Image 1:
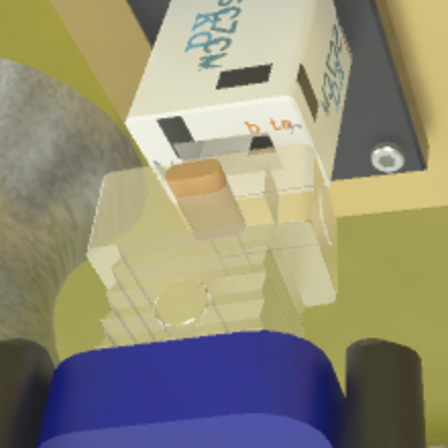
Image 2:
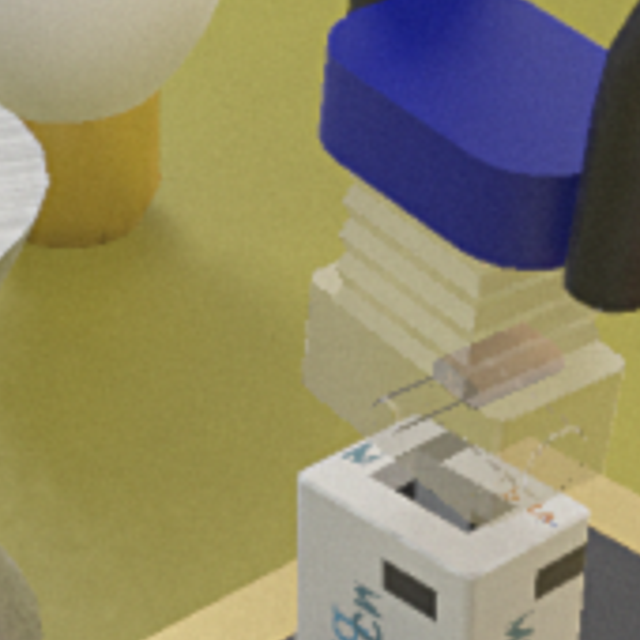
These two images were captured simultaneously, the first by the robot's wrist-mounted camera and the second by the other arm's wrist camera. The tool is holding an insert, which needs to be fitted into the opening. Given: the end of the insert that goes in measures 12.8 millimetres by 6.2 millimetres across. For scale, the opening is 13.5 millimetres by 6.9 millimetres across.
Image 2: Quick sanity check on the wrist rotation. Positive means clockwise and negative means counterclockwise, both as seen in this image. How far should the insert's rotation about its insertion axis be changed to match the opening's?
-4.2°

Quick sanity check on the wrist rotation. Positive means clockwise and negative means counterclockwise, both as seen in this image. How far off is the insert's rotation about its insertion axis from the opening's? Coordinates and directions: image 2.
4.2°

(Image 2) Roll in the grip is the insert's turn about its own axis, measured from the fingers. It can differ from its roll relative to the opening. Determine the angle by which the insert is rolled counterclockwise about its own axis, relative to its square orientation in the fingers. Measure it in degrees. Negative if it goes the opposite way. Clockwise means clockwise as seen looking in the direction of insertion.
11.8

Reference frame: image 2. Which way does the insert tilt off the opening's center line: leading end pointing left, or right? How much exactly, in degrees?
left, 4.3°

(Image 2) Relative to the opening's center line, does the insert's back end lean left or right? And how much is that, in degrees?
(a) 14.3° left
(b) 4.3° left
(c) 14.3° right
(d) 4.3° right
d

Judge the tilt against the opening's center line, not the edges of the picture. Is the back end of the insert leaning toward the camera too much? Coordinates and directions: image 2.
Yes

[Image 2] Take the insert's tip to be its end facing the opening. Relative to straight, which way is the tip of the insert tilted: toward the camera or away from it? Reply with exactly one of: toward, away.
away

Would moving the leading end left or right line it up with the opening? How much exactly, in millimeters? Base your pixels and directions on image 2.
right, 0.1 mm

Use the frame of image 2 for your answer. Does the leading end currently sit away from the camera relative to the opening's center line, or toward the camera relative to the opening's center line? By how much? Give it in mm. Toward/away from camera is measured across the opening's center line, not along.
0.0 mm

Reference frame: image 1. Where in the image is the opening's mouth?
(229, 156)

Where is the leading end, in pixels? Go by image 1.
(227, 159)

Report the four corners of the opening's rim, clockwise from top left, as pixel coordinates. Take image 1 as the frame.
(172, 144), (267, 131), (284, 168), (192, 179)

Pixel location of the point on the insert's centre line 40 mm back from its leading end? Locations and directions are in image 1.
(198, 423)

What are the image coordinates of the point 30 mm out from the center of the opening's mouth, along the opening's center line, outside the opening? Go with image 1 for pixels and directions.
(178, 343)

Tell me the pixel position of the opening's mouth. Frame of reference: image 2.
(441, 490)

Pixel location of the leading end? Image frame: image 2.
(440, 486)

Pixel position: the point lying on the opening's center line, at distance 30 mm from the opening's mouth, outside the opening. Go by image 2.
(455, 215)

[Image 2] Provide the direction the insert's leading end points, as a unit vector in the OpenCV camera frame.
[-0.01, 0.77, 0.64]

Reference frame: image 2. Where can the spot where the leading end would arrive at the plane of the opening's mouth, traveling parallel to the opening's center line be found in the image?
(440, 490)

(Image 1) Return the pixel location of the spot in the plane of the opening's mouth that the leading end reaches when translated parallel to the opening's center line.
(228, 157)
